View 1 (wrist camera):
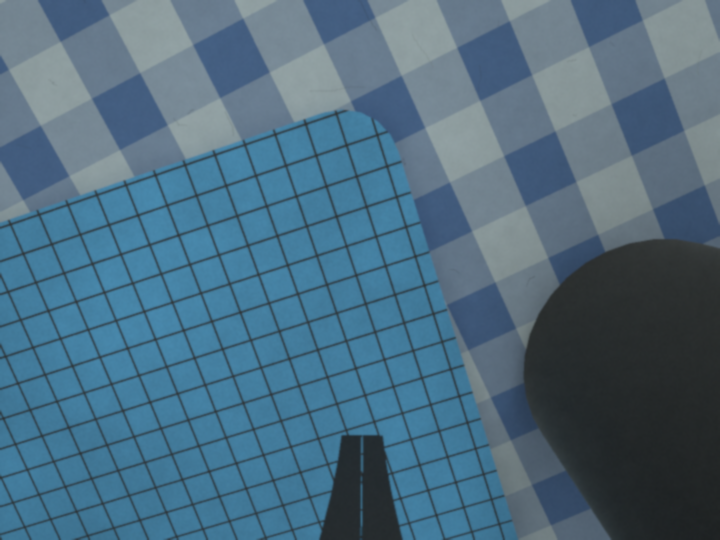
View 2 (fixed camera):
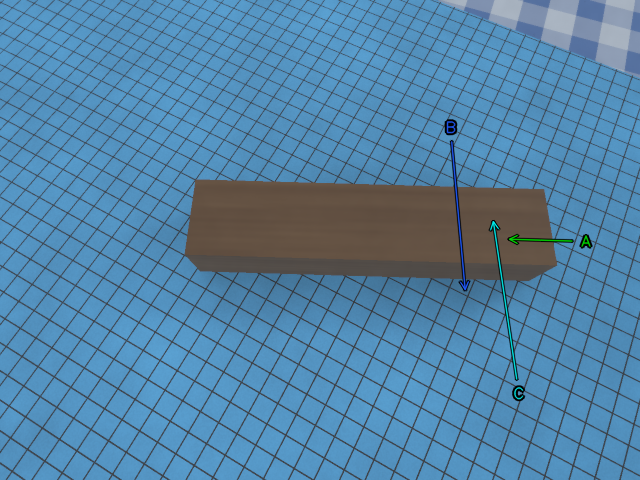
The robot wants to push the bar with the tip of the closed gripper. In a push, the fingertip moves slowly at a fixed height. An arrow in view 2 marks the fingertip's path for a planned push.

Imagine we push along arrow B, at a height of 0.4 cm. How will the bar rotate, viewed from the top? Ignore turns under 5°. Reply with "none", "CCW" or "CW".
CW
